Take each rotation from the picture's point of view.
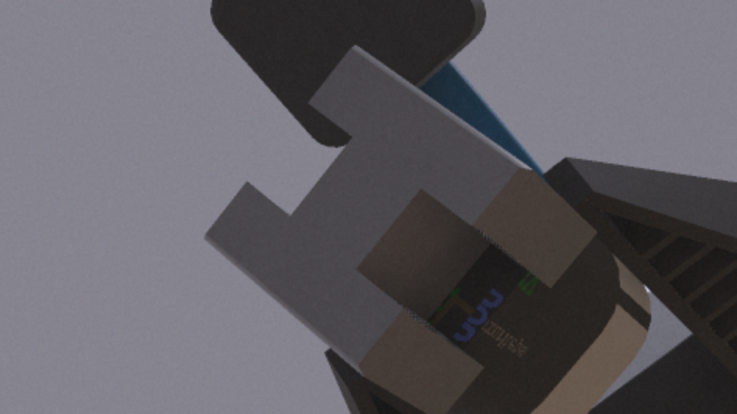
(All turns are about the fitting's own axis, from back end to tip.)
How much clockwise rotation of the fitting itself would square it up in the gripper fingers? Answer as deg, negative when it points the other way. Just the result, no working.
+13.5
